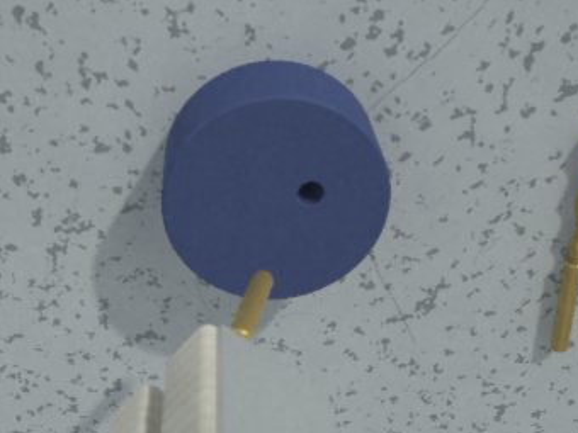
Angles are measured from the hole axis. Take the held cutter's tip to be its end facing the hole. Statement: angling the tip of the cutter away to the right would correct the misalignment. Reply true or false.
false
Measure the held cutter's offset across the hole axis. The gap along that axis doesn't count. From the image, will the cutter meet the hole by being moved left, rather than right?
No
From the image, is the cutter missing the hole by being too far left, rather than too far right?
Yes
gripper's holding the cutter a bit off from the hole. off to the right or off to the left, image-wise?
to the left
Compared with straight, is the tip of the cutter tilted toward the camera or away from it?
The tip is tilted 13° away from the camera.
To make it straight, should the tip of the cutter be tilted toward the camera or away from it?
The tip should be tilted 13° toward the camera.
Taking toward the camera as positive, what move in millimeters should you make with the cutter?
8.4 mm
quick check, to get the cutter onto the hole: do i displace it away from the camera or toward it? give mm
toward the camera, 8.4 mm
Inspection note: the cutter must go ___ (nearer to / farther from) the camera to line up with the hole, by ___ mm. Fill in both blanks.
Nearer to, 8.4 mm
